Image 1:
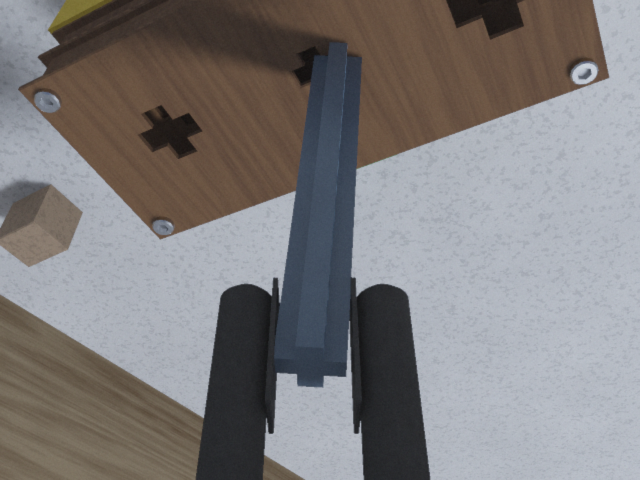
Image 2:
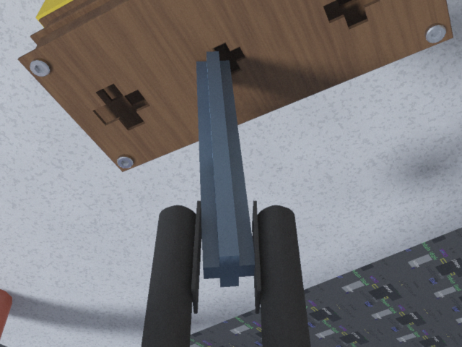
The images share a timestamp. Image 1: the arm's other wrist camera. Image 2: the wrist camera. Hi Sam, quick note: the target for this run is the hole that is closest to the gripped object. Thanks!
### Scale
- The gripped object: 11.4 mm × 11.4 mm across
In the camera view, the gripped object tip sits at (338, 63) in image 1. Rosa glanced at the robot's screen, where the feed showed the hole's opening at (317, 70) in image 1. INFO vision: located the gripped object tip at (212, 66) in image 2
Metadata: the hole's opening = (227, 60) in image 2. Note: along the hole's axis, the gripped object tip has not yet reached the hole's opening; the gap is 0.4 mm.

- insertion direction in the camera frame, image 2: [-0.03, -0.70, 0.71]
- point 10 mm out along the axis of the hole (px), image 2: (227, 76)

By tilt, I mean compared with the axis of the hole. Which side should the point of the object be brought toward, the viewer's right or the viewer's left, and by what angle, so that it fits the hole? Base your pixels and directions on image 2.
The viewer's right, 2°
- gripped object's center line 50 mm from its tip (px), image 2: (220, 163)
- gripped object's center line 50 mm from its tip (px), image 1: (324, 208)

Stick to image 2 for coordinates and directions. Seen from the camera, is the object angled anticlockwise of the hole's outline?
No

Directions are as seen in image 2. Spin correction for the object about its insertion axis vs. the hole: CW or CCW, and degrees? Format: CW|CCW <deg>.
CCW 26
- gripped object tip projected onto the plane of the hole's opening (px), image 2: (212, 65)

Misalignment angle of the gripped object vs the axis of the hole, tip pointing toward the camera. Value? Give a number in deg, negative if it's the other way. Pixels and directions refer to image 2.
-1
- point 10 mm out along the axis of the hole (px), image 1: (316, 93)

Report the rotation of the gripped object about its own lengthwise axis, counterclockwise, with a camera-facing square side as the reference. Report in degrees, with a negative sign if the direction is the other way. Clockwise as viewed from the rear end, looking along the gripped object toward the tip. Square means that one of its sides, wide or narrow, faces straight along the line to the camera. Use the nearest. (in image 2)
-3
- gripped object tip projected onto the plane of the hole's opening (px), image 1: (338, 62)
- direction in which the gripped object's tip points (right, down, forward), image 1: [0.07, -0.73, 0.68]

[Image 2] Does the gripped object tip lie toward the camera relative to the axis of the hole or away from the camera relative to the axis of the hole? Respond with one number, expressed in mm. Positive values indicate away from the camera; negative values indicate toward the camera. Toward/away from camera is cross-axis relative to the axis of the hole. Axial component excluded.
2

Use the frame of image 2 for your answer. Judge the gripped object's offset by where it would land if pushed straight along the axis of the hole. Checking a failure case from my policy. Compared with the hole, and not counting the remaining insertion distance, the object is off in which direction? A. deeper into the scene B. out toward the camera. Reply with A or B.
A

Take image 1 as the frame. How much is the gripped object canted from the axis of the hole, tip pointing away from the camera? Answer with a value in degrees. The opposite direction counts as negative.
-1
